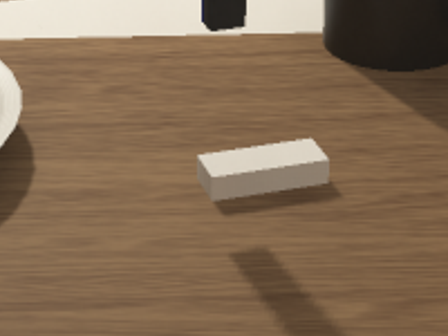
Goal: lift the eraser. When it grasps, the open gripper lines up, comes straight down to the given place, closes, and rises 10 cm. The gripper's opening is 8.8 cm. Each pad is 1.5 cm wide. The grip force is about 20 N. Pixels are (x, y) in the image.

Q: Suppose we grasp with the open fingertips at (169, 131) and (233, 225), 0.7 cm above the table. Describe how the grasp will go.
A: It's held firmly, and lifts cleanly.
